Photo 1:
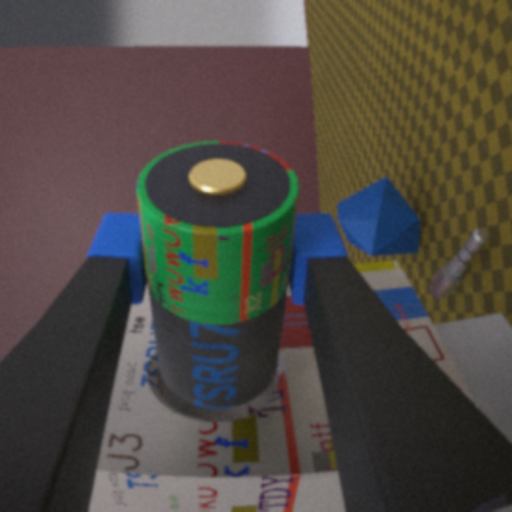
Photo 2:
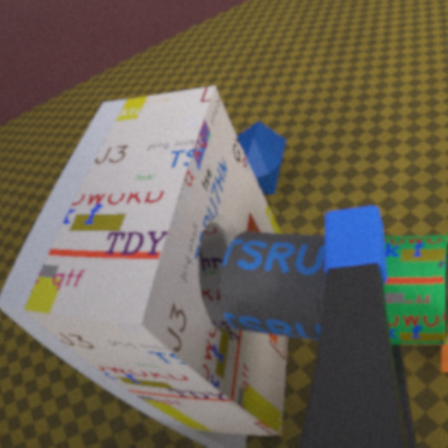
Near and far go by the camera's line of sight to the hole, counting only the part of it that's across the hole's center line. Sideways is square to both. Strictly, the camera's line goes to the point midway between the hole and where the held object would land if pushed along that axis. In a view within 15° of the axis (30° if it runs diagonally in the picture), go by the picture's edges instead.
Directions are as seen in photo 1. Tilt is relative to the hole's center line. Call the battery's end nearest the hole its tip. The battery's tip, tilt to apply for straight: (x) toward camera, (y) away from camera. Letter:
x
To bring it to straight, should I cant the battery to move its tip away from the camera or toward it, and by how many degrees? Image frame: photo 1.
Tip toward the camera, 10°
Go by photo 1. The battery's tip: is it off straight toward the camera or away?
Away, by 10°.
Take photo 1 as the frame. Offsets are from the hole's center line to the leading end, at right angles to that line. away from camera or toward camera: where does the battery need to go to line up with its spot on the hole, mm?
away from camera, 1.9 mm
